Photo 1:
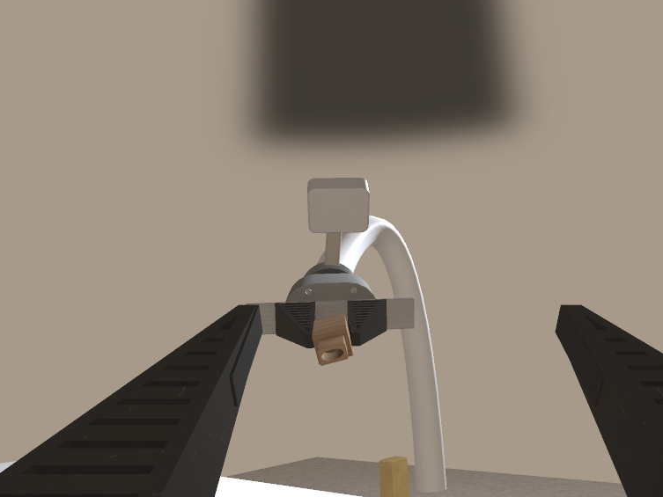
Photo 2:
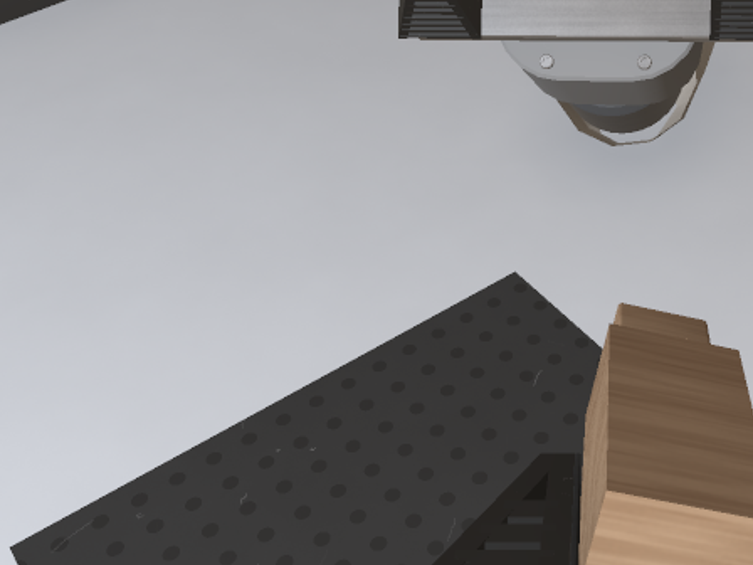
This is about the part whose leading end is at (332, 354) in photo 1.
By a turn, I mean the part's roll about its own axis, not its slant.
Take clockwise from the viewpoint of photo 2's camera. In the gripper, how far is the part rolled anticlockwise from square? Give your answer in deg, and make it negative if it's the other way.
-13

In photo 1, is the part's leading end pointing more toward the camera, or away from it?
Toward

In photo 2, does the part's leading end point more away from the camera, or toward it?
Away

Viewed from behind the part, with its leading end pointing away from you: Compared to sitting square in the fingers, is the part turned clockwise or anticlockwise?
Clockwise
